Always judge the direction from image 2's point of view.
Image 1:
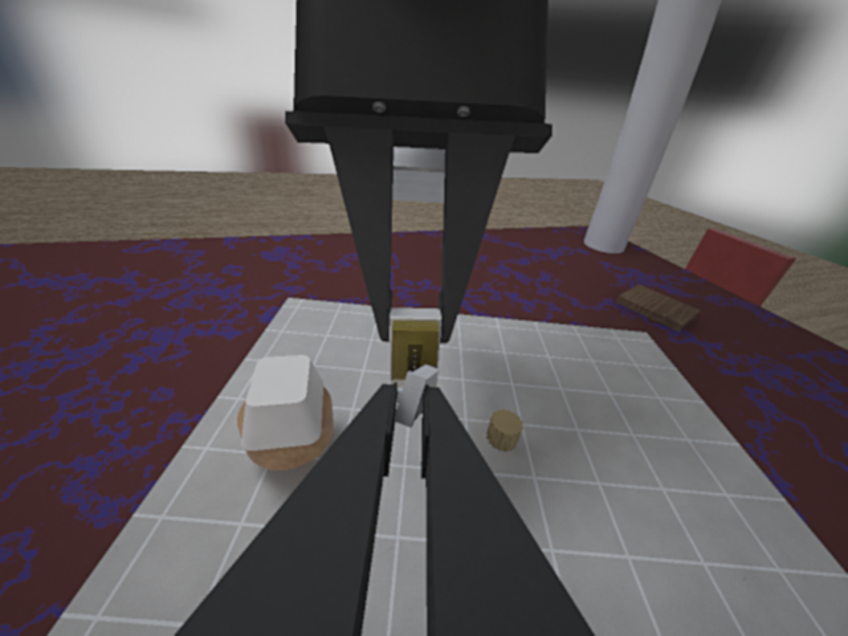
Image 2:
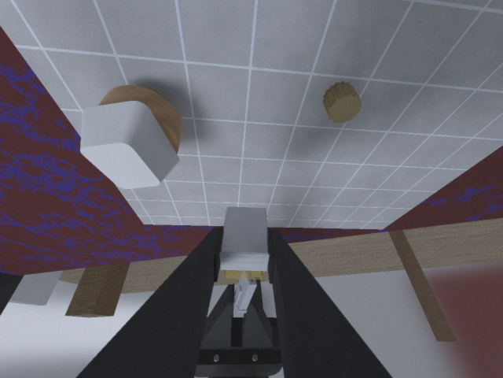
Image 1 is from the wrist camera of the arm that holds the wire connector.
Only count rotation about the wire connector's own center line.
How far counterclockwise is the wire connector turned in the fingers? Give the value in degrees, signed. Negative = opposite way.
+13
